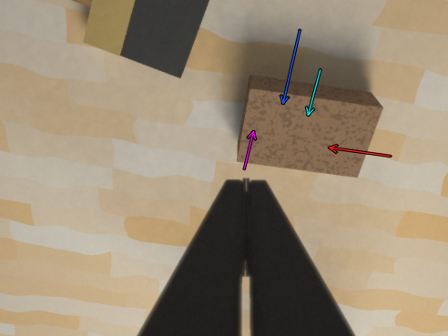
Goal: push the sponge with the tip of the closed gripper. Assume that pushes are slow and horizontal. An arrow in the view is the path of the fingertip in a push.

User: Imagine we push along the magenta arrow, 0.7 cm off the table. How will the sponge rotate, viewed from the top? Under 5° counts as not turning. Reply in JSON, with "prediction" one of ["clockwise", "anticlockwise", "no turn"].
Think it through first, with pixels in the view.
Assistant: The push goes from [244, 169] to [253, 131].
In the view, it goes mostly up.
The center of mass is at [304, 126]. Projected to the push's height, it's at [303, 122].
The push's line passes left of the center of mass.
Pushing up, left of the center of mass, turns it clockwise.
Answer: {"prediction": "clockwise"}
